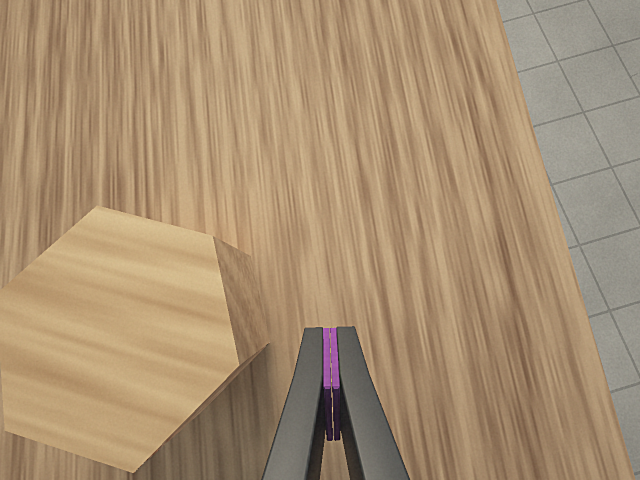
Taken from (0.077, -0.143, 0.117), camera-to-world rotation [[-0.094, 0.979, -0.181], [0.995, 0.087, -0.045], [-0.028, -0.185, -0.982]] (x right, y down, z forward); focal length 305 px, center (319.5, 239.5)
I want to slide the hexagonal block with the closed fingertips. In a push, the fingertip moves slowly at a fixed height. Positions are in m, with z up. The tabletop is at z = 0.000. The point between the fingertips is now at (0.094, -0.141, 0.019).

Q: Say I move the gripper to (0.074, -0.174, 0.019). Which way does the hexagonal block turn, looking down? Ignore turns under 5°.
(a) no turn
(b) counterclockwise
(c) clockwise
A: b

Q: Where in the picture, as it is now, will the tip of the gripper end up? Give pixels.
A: (231, 278)

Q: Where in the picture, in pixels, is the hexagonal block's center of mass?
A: (157, 322)

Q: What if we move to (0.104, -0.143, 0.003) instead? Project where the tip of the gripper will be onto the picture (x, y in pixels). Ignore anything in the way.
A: (322, 374)

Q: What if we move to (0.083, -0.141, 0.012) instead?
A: (333, 313)
